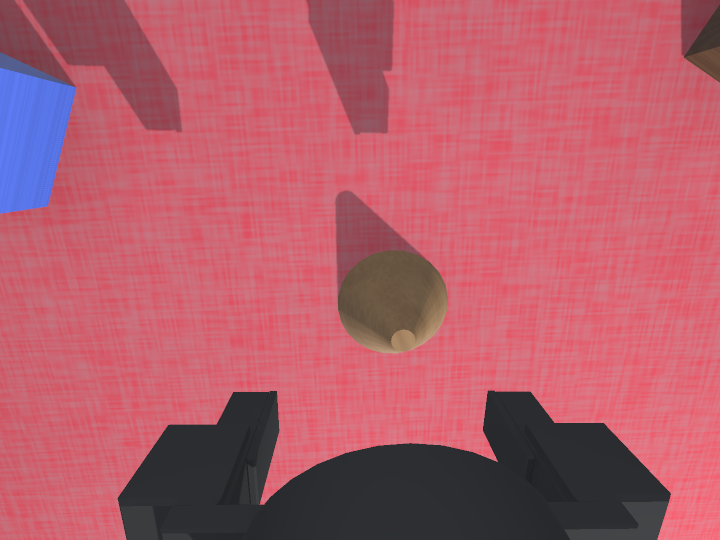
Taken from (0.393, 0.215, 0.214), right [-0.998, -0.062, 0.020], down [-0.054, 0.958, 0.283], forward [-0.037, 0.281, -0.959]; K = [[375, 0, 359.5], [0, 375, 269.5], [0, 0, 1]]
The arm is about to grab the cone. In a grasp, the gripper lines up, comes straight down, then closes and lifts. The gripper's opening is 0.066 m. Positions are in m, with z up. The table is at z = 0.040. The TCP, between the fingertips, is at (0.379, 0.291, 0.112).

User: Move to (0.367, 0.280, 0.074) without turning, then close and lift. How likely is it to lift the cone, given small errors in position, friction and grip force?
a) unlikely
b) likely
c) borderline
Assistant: c

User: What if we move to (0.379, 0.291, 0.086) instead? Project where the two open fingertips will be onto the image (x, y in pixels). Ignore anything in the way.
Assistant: (291, 367) and (462, 367)

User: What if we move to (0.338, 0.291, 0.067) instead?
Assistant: (393, 348) and (543, 348)

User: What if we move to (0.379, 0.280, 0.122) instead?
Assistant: (271, 400) and (502, 399)

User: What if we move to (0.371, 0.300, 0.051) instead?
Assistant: (319, 345) and (455, 346)
